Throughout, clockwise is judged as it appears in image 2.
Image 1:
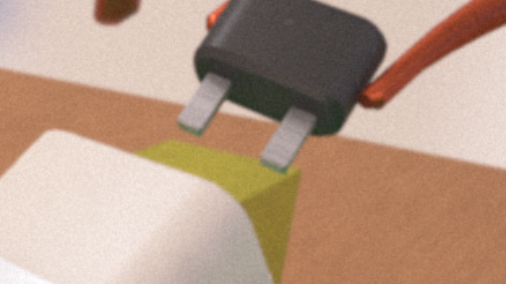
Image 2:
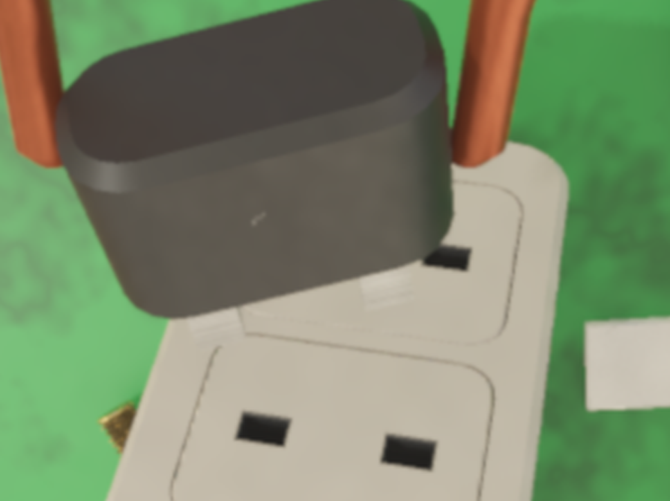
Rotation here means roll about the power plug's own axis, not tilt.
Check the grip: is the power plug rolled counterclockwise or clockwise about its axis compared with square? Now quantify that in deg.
counterclockwise, 9°
